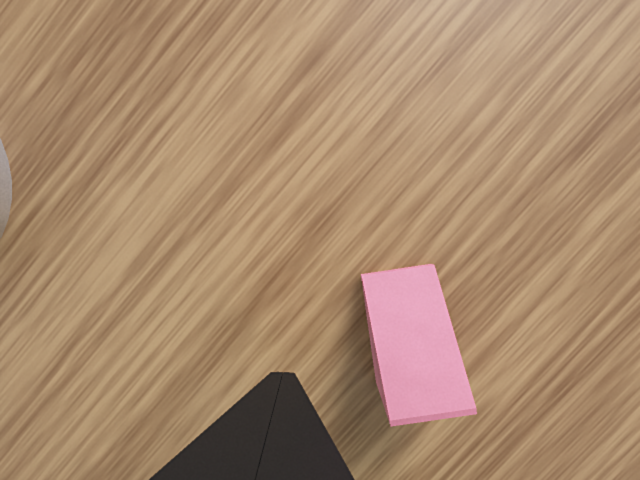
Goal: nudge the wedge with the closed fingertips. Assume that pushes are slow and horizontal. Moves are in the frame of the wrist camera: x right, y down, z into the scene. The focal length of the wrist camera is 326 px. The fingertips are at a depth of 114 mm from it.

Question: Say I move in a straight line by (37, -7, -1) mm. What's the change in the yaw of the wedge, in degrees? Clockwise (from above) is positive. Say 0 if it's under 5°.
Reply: 0
